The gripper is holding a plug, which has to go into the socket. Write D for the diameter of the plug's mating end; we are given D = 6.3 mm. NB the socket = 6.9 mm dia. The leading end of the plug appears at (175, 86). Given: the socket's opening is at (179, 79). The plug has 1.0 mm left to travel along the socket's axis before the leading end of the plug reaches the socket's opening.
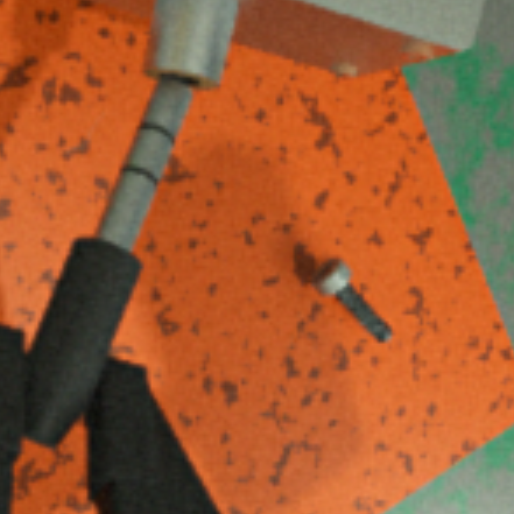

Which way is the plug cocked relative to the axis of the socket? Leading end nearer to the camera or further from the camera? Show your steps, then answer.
If it were straight, the plug would be seen about 79° from end-on
It's seen about 59° from end-on
Its rear end leans 79 - 59 = 20° nearer to the camera, so its leading end points further from the camera
Final answer: further

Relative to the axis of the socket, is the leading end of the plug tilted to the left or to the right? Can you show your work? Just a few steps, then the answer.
Leading end at (175, 86)
50 mm back along its center line: (58, 375)
If it were straight, that would be at (107, 393)
The difference has a component of 47.9 px to the left
At about 6.43 px/mm, that's 47.9 / 6.43 = 7.4 mm
Its rear end leans asin(7.4 / 50) = 9° that way, so its leading end points to the right
Final answer: right
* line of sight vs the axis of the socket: 78 degrees
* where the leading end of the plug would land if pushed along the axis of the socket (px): (177, 80)
